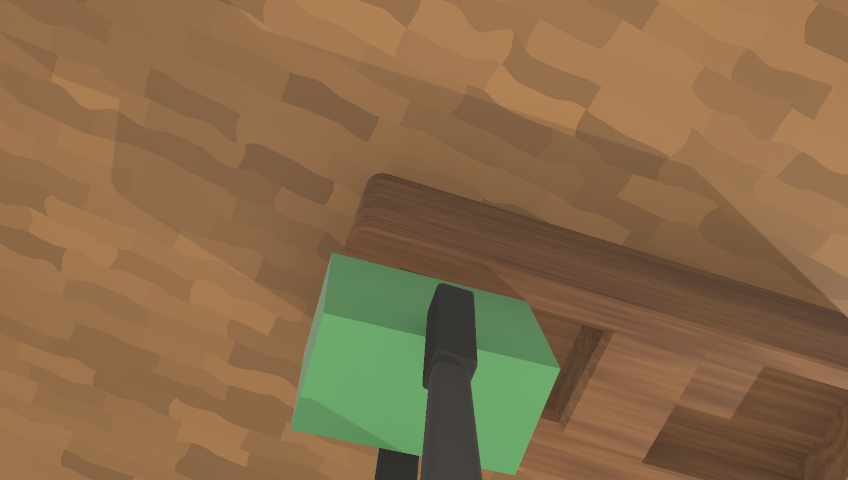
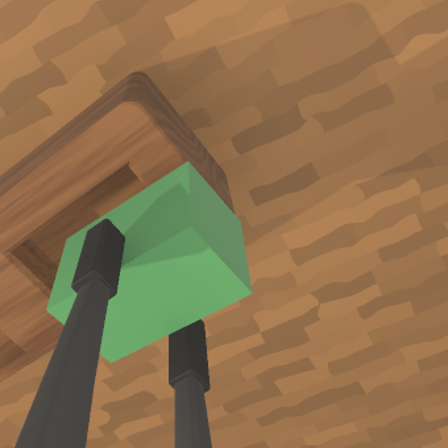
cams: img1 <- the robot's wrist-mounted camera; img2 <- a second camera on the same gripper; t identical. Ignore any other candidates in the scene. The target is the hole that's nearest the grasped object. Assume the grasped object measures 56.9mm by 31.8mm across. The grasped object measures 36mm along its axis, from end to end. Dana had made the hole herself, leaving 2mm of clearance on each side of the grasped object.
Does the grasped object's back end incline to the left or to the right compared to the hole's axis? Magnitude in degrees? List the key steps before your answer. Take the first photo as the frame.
Leading end at (415, 326)
30 mm back along its center line: (423, 385)
If it were straight, that would be at (409, 392)
The difference has a component of 14.4 px to the right
At about 4.1 px/mm, that's 14.4 / 4.1 = 3.5 mm
Its back end leans asin(3.5 / 30) = 7° that way, so its leading end points to the left
So: 7° right
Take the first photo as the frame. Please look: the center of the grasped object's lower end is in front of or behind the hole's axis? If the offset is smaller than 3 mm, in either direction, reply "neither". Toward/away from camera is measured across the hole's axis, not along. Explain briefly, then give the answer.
The first photo: leading end at (415, 326), hole at (485, 355)
The second photo: leading end at (151, 230), hole at (96, 245)
Let g be the gap along the axis, d the offset away from the first photo's camera, and s the offset to the right in the first photo
s ≈ -20.4 mm
In the first photo it looks -9.0 mm out along the axis: 0.57 g + 0.82 d + 0.07 s = -9.0
In the second photo it looks -10.2 mm out along the axis: 0.55 g - 0.28 d + 0.79 s = -10.2
Solving: g = 4.5 mm, d = -12.3 mm
So: In front
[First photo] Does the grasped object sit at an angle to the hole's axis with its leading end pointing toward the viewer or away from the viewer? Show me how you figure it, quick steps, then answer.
Leading end at (415, 326)
30 mm back along its center line: (423, 385)
If it were straight, that would be at (409, 392)
The difference has a component of 6.9 px toward the viewer
At about 3.35 px/mm, that's 6.9 / 3.35 = 2.1 mm
Its back end leans asin(2.1 / 30) = 4° that way, so its leading end points away from the viewer
So: Away
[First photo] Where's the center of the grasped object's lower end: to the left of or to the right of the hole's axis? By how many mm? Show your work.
Leading end at (415, 326), hole at (485, 355)
Gap along the axis ≈ 4.3 mm
Pushed straight in, it lands at (416, 318)
Its miss has a component of 69.5 px to the left
Scale that way ≈ 3.41 px/mm
Offset = 69.5 / 3.41 = 20.4 mm
So: 20.4 mm left
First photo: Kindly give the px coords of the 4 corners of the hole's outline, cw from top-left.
(404, 275), (605, 334), (559, 426), (371, 374)
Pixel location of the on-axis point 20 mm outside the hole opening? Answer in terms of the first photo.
(488, 397)
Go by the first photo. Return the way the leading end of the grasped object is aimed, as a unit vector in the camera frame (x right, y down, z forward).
[-0.07, -0.35, 0.93]
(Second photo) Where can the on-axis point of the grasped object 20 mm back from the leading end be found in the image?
(149, 267)
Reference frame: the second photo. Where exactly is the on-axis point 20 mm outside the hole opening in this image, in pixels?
(88, 276)
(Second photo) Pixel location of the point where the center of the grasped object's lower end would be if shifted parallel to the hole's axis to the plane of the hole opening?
(152, 224)
